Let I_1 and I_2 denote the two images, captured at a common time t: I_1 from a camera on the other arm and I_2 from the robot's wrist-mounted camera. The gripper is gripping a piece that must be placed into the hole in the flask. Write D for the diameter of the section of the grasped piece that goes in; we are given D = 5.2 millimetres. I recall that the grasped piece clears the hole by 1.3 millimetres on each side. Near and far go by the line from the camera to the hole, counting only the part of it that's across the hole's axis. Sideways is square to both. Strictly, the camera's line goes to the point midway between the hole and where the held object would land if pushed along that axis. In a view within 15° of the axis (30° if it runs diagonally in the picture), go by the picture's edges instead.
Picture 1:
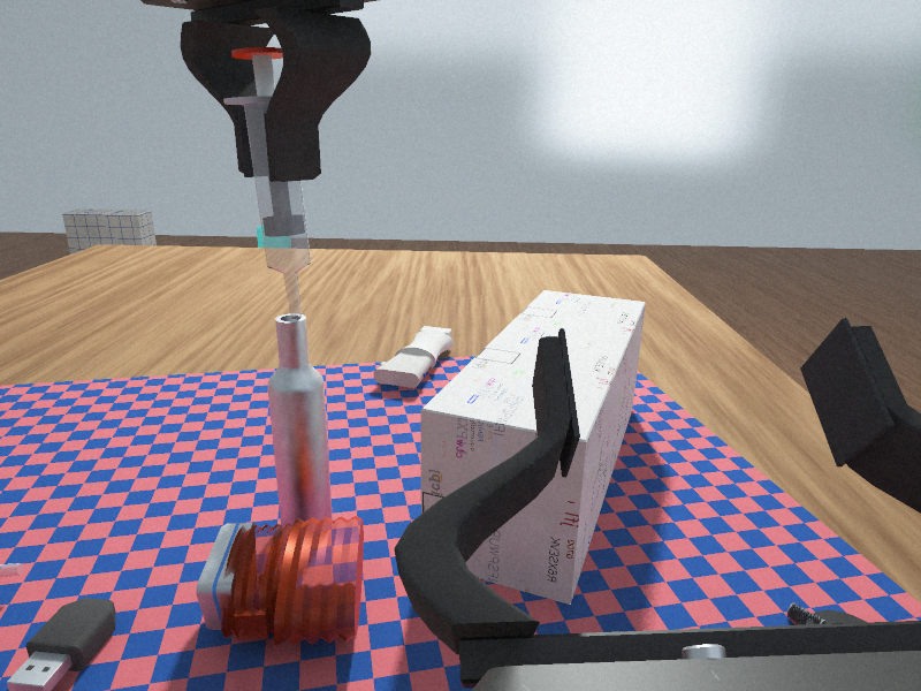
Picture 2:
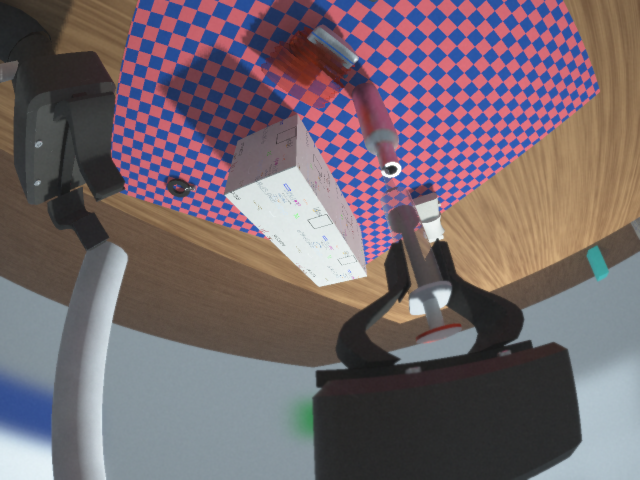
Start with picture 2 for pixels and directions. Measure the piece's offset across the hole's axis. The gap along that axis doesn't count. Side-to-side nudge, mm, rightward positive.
3.7 mm
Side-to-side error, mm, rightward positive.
-3.7 mm
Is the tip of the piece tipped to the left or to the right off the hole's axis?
left
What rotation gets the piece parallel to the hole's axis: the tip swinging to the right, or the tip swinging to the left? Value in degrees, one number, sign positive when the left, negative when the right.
-4.3
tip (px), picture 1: [296, 317]
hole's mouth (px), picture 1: [290, 318]
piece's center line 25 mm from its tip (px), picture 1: [287, 252]
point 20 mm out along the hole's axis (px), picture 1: [286, 267]
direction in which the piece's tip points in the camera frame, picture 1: [0.05, 0.95, 0.31]
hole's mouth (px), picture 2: [391, 170]
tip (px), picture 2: [384, 171]
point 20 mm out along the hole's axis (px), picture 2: [399, 195]
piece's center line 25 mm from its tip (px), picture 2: [397, 204]
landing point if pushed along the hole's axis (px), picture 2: [384, 170]
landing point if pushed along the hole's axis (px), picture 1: [296, 320]
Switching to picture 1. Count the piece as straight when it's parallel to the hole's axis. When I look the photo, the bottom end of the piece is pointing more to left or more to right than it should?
right
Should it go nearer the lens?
No
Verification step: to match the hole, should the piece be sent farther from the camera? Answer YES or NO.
YES
